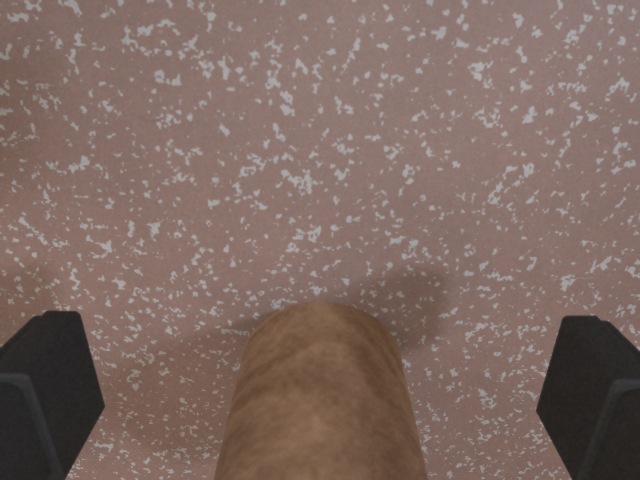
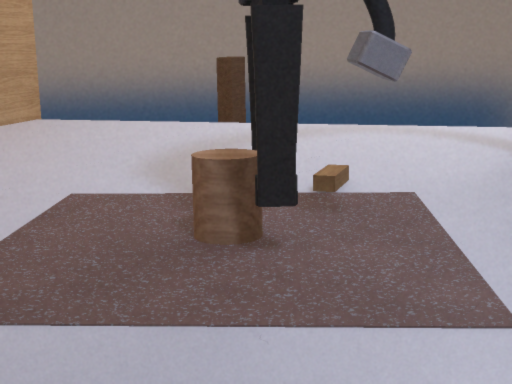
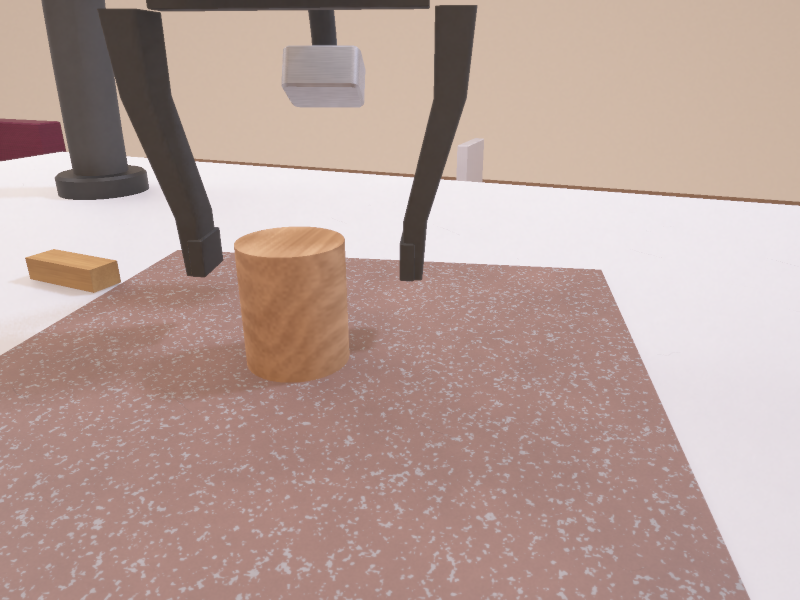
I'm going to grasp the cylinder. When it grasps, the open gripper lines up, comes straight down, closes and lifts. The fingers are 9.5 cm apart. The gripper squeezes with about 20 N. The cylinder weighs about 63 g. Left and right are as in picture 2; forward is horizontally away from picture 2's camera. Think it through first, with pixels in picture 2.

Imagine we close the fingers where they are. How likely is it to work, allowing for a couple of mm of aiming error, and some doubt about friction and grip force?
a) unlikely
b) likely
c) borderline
Open fingertips: (267, 175) and (276, 202)
Their height above the table: 3.3 cm
Way in: clear.
The fingers overlap it by 2.5 cm from their tips.
They meet a corner or a slope.
That's too steep for friction to hold.
Answer: a
